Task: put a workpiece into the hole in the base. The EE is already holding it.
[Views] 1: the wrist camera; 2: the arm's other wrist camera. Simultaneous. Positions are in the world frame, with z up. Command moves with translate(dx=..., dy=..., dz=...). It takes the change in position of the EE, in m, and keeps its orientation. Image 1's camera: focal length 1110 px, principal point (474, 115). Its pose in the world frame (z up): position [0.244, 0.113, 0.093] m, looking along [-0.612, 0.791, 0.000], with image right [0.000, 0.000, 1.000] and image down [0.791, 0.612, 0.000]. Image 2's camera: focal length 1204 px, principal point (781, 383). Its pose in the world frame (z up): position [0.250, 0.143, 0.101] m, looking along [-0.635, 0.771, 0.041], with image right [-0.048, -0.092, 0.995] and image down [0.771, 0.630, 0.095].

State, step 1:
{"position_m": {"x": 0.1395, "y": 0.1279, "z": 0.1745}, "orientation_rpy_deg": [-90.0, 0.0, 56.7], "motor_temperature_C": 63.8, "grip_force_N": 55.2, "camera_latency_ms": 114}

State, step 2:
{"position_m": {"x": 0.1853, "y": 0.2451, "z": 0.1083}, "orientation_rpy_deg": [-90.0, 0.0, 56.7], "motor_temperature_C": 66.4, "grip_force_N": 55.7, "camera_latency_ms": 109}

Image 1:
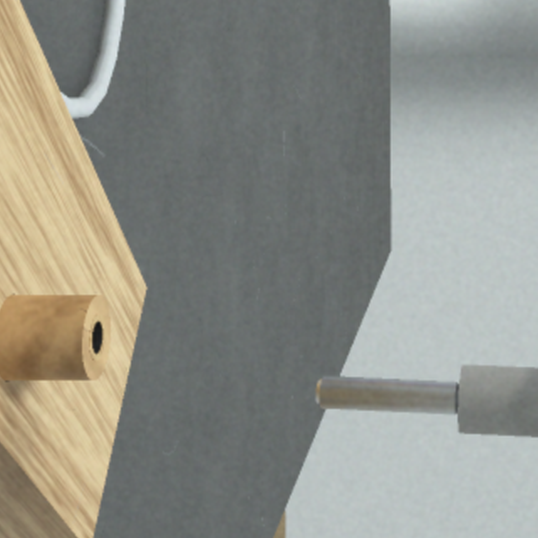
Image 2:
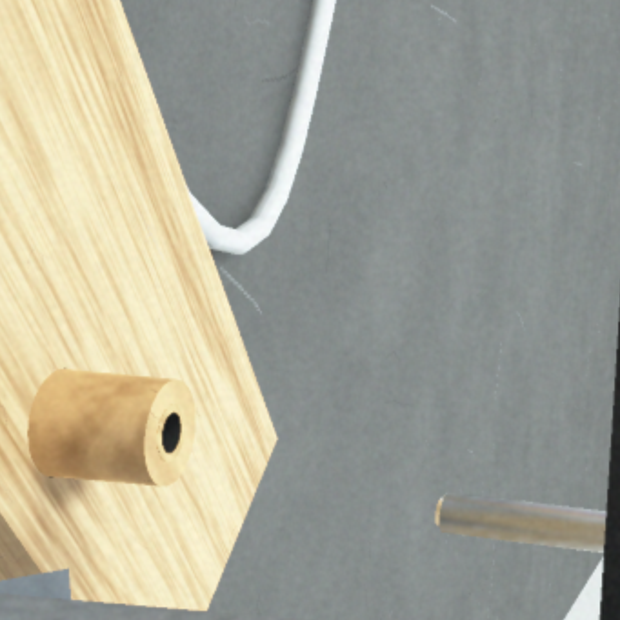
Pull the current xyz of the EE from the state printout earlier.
{"x": 0.1853, "y": 0.2451, "z": 0.1083}

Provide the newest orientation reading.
[-90.0, 0.0, 56.7]

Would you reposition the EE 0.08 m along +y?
translate(dx=0.0000, dy=0.0800, dz=0.0000)

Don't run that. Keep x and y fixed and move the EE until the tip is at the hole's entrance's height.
translate(dx=0.0000, dy=0.0000, dz=-0.0315)

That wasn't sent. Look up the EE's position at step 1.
{"x": 0.1395, "y": 0.1279, "z": 0.1745}
